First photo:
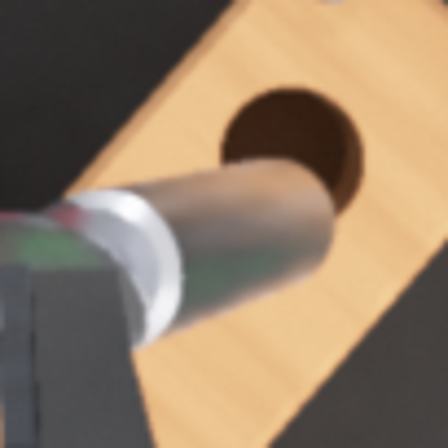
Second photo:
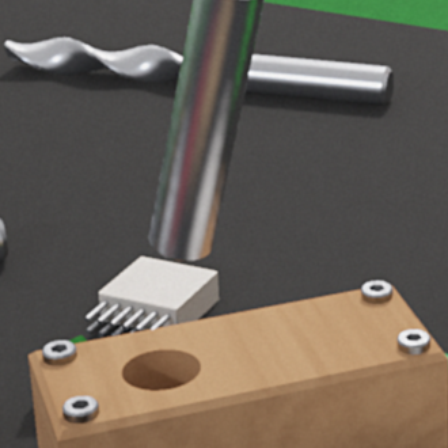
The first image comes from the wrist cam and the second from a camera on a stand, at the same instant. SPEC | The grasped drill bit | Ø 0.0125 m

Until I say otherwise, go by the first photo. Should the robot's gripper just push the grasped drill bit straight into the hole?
Not yet. Tilt the grasped drill bit's tail end 15° to the right, pivoting on its leading end. Shift the grasped drill bit 2.7 mm to the right and 5.2 mm toward the top of the picture. Then slide it straight in.

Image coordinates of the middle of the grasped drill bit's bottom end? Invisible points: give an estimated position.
(275, 223)

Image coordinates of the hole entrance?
(291, 160)

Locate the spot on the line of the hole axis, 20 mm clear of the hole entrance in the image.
(300, 167)

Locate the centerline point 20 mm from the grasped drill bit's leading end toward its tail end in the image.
(224, 237)

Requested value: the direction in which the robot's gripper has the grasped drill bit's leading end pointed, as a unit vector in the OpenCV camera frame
[0.30, 0.07, 0.95]

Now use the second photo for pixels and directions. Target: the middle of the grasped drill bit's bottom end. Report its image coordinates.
(179, 246)

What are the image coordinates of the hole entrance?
(161, 369)

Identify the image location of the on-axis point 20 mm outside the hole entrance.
(154, 280)

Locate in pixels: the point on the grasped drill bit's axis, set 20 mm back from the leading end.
(196, 160)

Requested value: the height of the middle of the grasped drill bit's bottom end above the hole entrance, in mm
25.7

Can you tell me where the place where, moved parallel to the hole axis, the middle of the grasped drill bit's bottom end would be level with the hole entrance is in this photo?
(187, 360)

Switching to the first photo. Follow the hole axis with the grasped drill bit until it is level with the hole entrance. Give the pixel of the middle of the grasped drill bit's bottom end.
(266, 209)

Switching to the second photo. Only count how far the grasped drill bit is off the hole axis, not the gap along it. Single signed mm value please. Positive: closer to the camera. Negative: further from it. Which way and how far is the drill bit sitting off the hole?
-2.5

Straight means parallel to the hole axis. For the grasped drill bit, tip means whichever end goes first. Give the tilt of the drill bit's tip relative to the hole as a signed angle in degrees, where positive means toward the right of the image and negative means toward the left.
-12°

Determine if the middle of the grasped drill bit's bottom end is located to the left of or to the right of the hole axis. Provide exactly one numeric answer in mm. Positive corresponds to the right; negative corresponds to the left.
5.3

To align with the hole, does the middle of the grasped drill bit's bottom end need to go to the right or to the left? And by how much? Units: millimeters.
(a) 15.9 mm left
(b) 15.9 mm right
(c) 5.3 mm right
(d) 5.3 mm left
d
